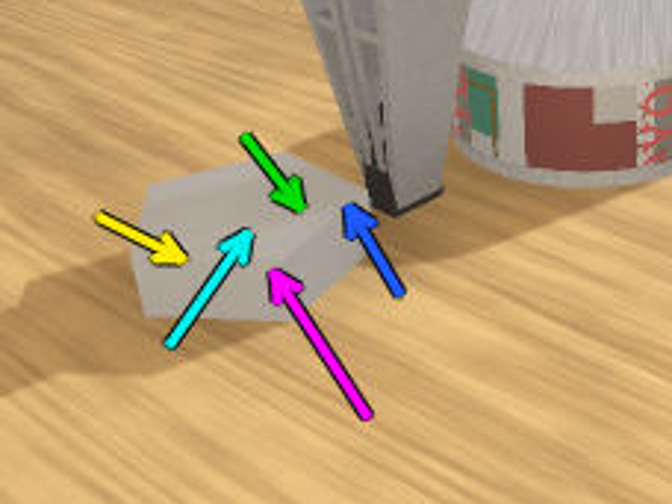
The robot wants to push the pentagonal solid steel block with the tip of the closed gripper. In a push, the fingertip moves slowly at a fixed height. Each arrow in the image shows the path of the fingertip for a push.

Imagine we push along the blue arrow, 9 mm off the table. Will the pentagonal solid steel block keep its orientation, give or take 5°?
No
